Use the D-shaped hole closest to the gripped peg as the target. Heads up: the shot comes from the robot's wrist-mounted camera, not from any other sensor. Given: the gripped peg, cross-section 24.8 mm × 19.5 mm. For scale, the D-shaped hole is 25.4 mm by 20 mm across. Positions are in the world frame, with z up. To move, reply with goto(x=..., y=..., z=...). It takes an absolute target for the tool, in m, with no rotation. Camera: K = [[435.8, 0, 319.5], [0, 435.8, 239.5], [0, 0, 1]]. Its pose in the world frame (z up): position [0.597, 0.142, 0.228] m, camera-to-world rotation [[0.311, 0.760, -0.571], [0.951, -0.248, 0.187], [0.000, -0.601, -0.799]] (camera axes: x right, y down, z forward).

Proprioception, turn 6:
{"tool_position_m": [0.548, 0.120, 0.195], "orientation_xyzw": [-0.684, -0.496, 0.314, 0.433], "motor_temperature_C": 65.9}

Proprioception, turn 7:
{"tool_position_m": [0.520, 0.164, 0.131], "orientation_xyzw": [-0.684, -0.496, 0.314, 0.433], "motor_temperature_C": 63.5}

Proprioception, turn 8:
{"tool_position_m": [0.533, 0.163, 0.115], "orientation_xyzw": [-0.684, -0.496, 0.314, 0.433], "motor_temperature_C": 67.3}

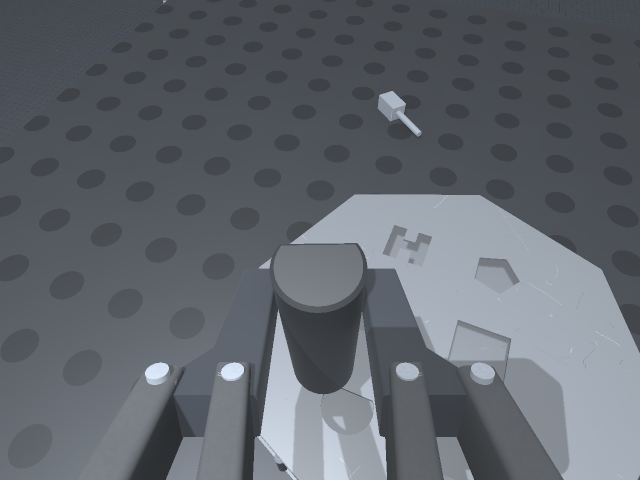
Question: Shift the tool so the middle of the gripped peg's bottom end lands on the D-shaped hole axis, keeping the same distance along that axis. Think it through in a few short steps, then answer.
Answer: Now at [0.533, 0.163, 0.115]
Move by [0.009, 0.009, 0.000]
x: 0.533 + 0.009 = 0.542
y: 0.163 + 0.009 = 0.172
z: 0.115 + 0.000 = 0.115
Answer: goto(x=0.542, y=0.172, z=0.115)

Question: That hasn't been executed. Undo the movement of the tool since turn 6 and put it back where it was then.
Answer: goto(x=0.548, y=0.120, z=0.195)
